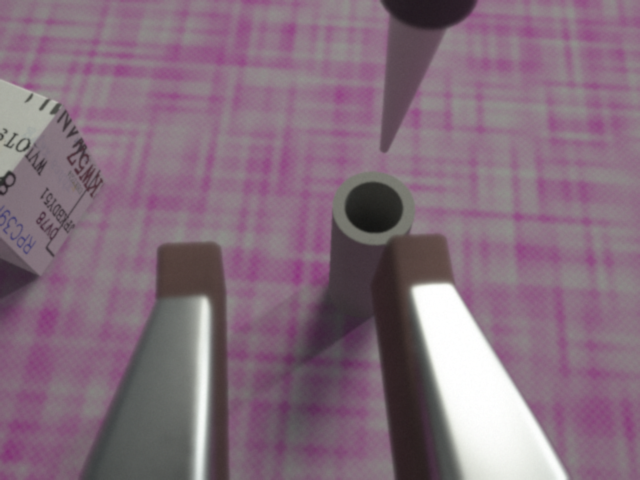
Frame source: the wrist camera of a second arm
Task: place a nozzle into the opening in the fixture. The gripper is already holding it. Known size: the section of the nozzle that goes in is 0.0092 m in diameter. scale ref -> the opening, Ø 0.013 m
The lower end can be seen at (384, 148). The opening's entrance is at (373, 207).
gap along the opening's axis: 18.0 mm
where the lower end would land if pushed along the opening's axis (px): (376, 193)
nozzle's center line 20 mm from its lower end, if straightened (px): (395, 82)

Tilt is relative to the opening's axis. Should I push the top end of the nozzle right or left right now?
Left

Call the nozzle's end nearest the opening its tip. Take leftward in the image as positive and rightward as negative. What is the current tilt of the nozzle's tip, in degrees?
2.5°

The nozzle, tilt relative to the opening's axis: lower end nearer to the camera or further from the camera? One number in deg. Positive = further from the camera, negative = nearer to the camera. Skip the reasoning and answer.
6.7

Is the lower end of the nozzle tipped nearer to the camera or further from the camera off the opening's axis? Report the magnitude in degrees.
further, 6.7°

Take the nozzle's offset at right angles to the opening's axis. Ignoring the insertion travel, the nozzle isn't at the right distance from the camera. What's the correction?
Bring it closer to the camera.
